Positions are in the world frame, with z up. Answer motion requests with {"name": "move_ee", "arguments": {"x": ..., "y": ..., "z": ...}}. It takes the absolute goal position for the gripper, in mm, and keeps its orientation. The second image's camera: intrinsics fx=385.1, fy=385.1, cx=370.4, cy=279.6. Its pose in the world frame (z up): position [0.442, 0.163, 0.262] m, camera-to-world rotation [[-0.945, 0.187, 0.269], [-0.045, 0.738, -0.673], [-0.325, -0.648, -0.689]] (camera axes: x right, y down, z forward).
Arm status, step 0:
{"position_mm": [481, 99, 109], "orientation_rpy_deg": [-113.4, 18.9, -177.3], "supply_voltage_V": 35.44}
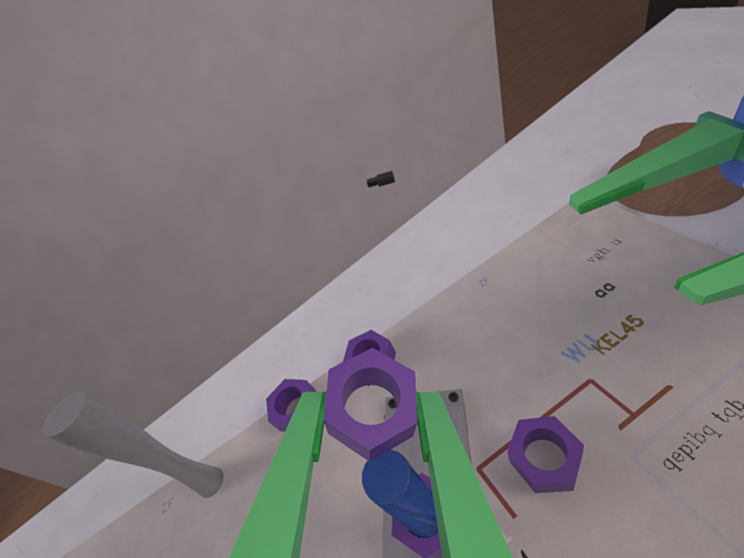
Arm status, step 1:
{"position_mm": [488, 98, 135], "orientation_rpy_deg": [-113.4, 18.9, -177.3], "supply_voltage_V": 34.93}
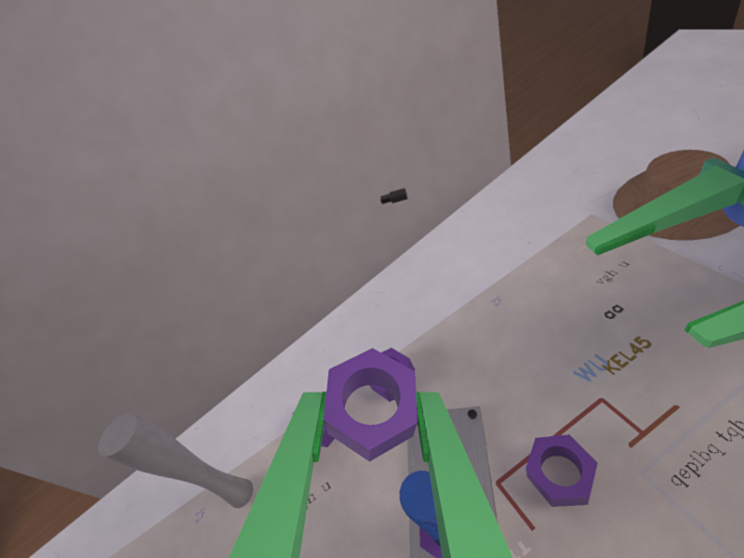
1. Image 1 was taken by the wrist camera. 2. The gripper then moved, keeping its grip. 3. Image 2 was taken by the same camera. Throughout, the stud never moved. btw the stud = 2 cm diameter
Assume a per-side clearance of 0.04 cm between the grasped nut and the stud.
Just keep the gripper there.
{"name": "move_ee", "arguments": {"x": 488, "y": 98, "z": 135}}
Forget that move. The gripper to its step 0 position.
{"name": "move_ee", "arguments": {"x": 481, "y": 99, "z": 109}}
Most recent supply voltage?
34.93 V
